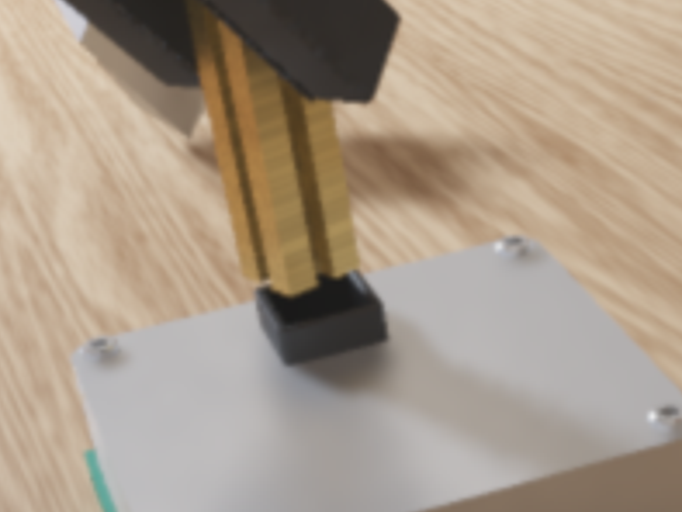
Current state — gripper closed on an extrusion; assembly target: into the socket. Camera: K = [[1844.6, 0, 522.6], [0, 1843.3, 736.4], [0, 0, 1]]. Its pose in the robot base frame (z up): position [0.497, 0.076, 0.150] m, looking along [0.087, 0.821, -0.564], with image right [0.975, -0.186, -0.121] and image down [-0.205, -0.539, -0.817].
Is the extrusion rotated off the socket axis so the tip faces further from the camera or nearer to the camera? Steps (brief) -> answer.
Tip at (301, 271)
30 mm back along its center line: (267, 98)
If it were straight, that would be at (271, 102)
The difference has a component of 5.6 px further from the camera
At about 2.21 px/mm, that's 5.6 / 2.21 = 2.5 mm
Its tail end leans asin(2.5 / 30) = 5° that way, so its tip points nearer to the camera
Answer: nearer

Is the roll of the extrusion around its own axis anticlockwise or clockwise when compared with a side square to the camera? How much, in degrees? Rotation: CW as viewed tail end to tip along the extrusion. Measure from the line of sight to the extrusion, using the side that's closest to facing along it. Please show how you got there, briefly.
Across its tip, its midline runs from (266, 286) to (336, 258)
Square to the camera, that would run from (258, 279) to (343, 264)
So it's rolled about 31° anticlockwise
Answer: anticlockwise, 31°

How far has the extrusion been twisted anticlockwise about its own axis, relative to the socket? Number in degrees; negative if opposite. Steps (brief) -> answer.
Across its tip, its midline runs from (266, 286) to (336, 258)
Matched to the socket, that would run from (260, 281) to (342, 261)
So it's rolled about 20° anticlockwise
Answer: 20

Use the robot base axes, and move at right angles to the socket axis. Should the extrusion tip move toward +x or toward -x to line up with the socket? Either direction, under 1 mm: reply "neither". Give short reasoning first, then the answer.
Move to the right ≈ 2.0 mm, along [1.00, -0.03, -0.02]
Move further from the camera ≈ -1.7 mm, along [0.03, 0.99, 0.10]
x: 2.0 × 1.0 + -1.7 × 0.03 = 1.9 mm
Answer: +x

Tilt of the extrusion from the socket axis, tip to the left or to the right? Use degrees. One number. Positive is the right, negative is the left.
1

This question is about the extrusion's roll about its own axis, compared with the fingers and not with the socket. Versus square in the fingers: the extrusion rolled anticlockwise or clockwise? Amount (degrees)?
clockwise, 18°

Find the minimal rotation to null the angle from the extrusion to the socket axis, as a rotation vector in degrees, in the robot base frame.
[5, 1, 0]

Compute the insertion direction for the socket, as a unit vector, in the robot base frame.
[-0.02, 0.10, -1.00]

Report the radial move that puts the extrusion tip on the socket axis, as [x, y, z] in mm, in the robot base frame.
[2.0, -1.8, -0.2]
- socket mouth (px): (317, 295)
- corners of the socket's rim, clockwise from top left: (263, 288), (347, 268), (372, 303), (286, 324)
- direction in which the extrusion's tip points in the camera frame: [0.12, 0.81, 0.57]
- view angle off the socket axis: 64°
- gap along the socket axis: 4.1 mm
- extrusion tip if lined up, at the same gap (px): (313, 274)
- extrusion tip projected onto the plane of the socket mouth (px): (305, 293)
